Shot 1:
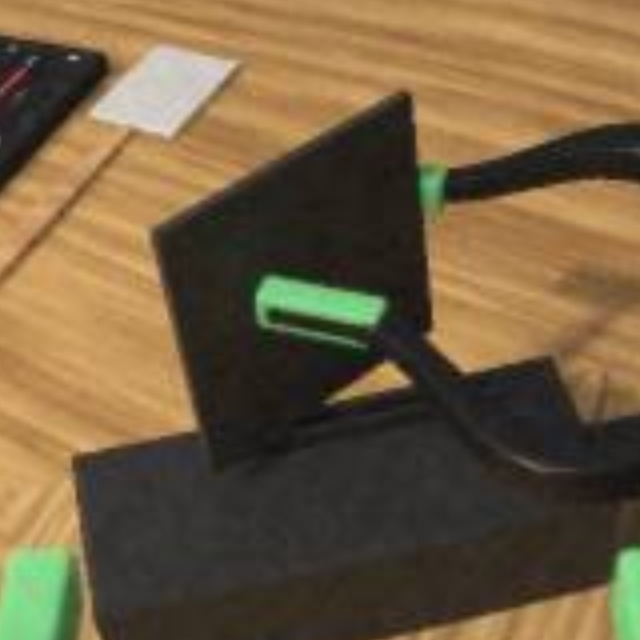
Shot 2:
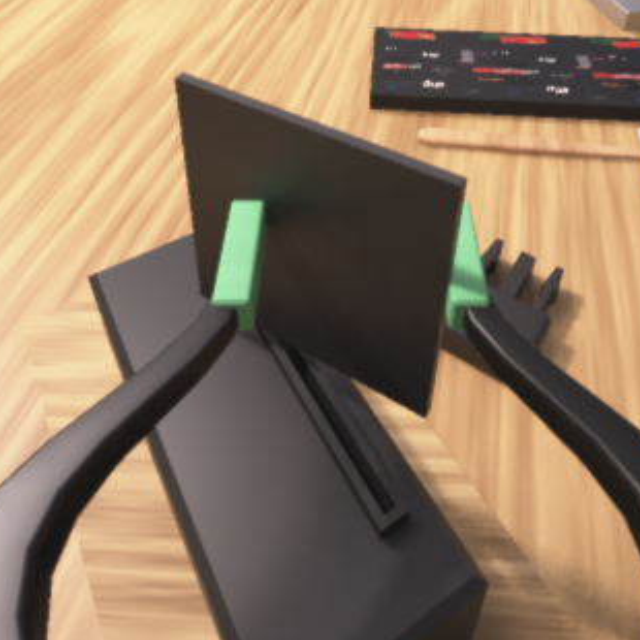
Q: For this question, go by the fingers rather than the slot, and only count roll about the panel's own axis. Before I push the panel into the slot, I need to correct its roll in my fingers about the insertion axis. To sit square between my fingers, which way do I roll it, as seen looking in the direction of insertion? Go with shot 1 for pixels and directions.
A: Counterclockwise
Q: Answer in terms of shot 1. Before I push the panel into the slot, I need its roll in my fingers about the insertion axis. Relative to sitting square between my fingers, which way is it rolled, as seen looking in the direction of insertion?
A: Clockwise
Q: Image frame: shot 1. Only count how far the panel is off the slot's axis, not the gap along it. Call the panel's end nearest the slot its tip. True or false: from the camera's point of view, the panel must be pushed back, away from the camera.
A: False
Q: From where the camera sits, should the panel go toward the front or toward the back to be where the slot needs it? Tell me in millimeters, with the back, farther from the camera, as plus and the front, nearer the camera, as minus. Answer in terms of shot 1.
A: -1.0 mm
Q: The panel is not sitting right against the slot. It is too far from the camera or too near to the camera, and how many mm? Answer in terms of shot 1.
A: Too far from the camera, by 1.0 mm.
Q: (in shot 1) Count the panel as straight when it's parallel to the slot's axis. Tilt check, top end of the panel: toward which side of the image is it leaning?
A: Left
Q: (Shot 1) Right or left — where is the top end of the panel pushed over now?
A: It is pushed over to the left.
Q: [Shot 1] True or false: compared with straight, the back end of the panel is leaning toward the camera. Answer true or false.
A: false
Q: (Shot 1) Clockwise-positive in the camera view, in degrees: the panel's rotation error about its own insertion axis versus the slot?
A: -27.1°
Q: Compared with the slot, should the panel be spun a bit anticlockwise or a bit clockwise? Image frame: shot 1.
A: clockwise
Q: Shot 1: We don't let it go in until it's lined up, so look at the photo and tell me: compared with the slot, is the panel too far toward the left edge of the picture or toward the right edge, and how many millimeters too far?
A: Toward the left edge, 5.5 mm
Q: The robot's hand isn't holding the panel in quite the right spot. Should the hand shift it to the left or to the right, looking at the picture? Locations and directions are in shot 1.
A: It should shift it to the right.
